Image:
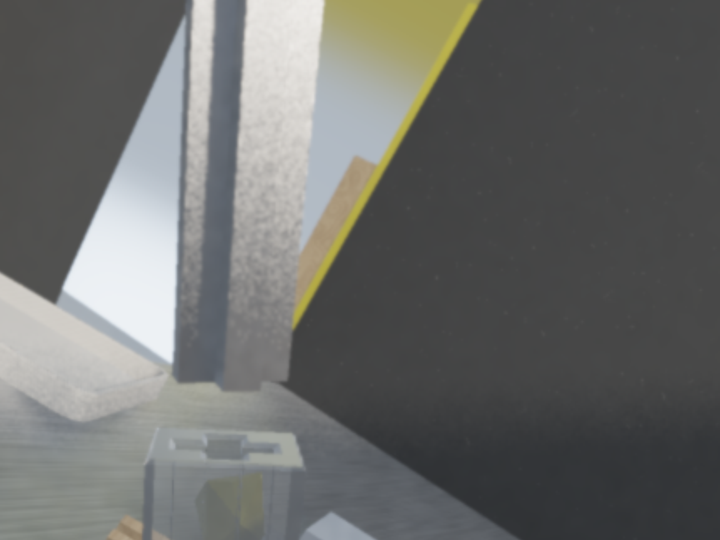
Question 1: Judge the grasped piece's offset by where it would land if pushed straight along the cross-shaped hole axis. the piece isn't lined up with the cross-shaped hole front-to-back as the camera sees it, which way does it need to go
back, away from the camera
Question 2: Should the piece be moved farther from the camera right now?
Yes
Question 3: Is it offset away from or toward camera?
Toward
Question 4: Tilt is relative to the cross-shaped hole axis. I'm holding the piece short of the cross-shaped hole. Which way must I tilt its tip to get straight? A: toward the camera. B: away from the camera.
A
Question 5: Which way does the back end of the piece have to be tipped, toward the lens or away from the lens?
Away from the lens
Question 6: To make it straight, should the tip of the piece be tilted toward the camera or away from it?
The tip should be tilted 4° toward the camera.
